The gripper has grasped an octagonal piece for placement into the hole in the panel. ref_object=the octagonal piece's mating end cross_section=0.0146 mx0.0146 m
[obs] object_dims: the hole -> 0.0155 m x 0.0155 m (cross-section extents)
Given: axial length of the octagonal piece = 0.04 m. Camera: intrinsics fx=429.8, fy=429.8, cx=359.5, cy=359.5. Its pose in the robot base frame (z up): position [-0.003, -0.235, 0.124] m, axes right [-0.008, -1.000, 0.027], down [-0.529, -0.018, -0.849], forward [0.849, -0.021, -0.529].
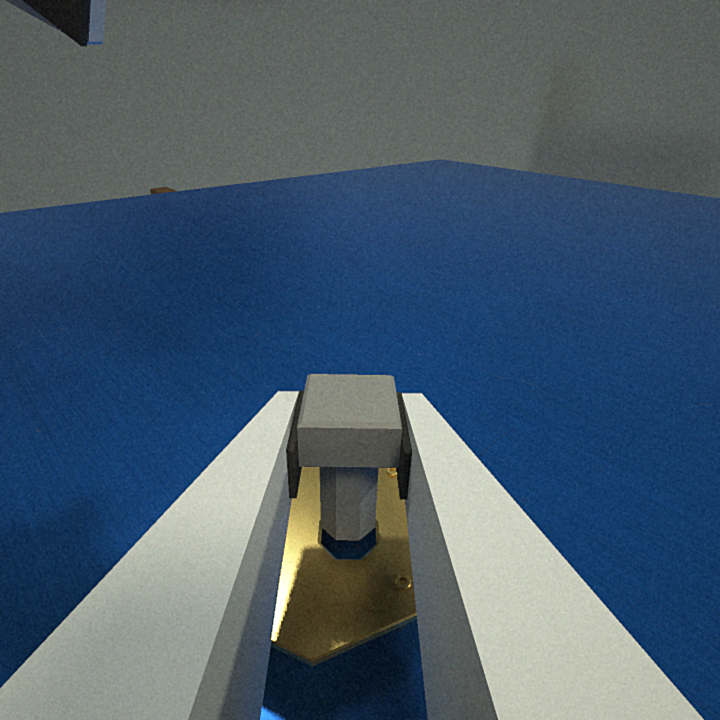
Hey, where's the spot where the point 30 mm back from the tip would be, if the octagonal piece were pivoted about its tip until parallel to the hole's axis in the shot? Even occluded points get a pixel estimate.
(349, 436)

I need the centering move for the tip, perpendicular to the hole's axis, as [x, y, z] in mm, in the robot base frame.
[0.0, -0.2, 0.0]

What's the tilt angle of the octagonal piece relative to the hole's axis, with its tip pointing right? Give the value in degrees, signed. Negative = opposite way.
0

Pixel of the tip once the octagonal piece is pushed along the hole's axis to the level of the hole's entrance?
(347, 531)

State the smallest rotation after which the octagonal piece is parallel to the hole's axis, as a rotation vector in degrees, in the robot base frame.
[0, -4, 0]

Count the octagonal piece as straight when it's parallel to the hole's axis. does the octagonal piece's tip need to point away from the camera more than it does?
yes

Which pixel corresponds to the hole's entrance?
(348, 531)

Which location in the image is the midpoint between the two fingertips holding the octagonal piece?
(350, 412)

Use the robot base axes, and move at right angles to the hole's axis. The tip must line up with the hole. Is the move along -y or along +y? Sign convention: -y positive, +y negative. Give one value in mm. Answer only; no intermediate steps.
0.2

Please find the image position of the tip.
(348, 518)

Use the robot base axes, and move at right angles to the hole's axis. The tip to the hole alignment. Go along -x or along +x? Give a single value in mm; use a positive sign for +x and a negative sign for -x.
0.0

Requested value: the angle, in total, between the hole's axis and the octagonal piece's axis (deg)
4°
